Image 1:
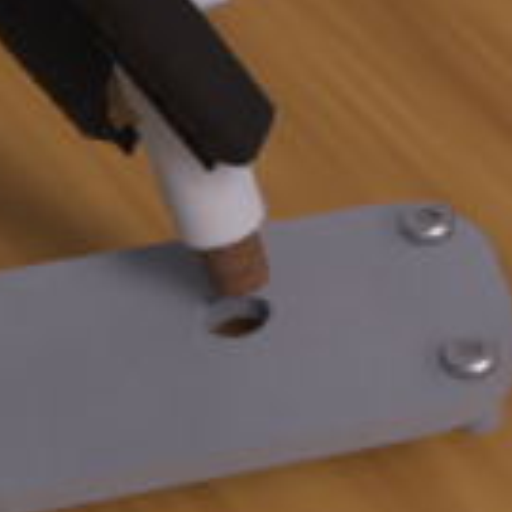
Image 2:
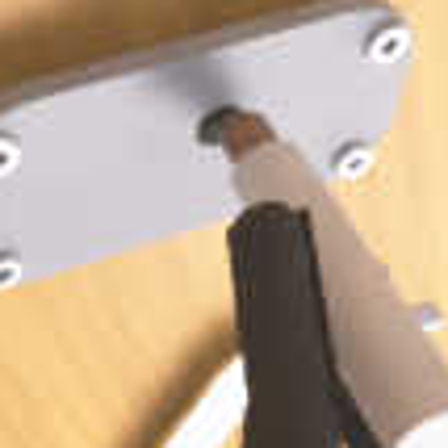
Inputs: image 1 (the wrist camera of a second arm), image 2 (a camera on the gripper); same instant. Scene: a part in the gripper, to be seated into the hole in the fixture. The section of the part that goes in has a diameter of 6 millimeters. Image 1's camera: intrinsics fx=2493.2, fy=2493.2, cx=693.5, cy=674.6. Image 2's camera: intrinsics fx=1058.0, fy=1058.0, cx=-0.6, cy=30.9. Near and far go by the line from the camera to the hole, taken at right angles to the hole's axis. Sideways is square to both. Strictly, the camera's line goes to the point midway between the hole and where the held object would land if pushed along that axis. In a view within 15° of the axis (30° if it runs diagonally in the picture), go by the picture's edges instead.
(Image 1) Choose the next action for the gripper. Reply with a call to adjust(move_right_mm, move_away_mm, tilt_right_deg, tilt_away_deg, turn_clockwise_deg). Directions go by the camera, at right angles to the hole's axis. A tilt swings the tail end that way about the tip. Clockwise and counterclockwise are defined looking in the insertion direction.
adjust(-1.1, -1.5, 7, -5, 0)
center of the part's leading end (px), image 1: (240, 279)
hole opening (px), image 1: (235, 313)
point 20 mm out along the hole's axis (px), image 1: (199, 139)
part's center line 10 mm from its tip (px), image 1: (209, 190)
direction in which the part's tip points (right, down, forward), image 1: [0.16, 0.70, 0.70]
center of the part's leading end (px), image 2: (243, 130)
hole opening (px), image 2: (221, 126)
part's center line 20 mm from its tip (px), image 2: (324, 260)
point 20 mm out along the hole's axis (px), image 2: (315, 258)
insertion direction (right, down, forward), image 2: [-0.34, -0.62, 0.71]
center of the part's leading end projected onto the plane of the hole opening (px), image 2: (231, 114)
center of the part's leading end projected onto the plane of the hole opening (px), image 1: (244, 301)
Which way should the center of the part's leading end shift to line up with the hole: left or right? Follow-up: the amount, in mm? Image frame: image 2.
left, 1.7 mm
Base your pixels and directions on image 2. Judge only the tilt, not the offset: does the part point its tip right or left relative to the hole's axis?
right
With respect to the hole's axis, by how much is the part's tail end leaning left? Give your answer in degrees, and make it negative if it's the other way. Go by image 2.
3
